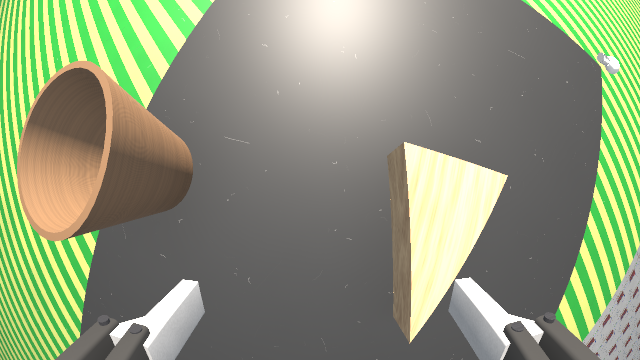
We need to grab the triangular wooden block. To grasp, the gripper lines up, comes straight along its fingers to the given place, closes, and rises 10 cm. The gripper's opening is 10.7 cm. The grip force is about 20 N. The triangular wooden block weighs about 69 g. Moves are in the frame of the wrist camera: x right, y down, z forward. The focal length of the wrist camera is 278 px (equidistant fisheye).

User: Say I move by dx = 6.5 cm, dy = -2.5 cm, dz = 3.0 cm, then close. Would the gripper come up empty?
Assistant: No

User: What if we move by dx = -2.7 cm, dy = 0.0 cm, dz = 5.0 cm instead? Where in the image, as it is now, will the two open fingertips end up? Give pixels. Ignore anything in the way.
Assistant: (193, 261) and (370, 266)

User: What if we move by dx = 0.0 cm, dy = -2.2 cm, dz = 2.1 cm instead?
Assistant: (214, 238) and (436, 236)

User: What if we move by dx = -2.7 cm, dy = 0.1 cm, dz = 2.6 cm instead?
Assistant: (176, 274) and (380, 281)
